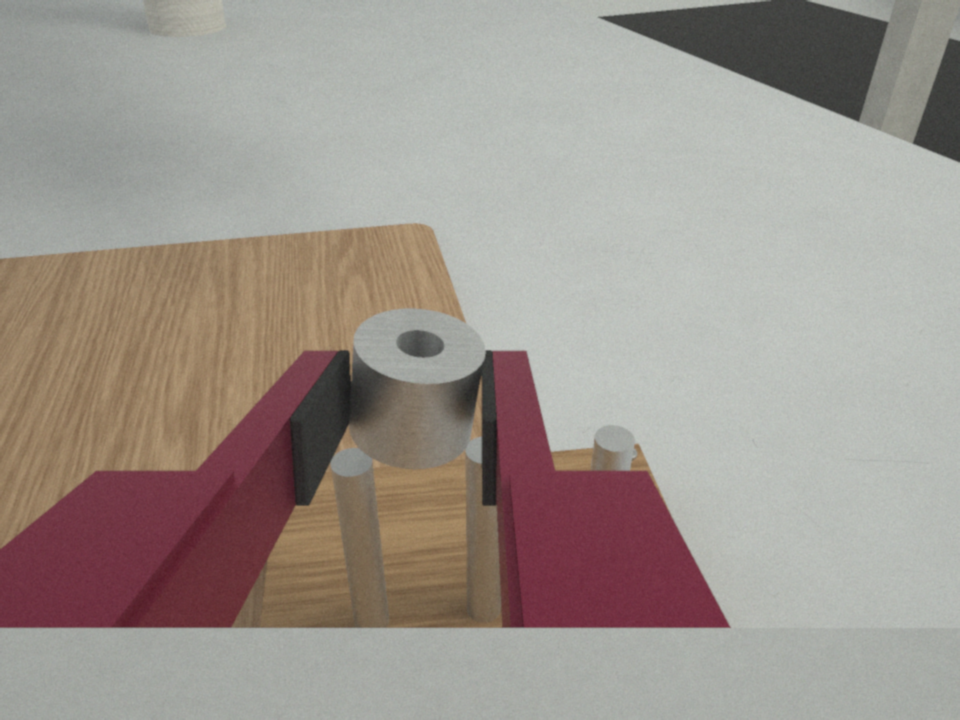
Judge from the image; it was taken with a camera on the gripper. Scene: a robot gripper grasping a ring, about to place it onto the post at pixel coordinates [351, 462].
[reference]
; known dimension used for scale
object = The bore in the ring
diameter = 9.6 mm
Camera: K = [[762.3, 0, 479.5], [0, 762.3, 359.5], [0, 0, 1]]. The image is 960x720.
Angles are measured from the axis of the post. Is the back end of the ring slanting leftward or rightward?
It slants rightward.

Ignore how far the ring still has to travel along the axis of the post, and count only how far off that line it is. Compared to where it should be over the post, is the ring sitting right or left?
right

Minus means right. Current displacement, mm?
-13.4 mm

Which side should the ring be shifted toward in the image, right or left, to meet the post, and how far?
Left, 13.4 mm
